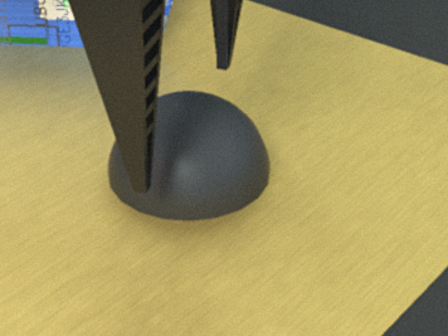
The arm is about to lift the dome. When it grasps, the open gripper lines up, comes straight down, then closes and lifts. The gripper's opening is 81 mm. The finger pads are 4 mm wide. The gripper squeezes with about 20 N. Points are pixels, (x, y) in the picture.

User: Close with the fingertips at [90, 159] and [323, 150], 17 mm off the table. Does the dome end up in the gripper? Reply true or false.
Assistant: false
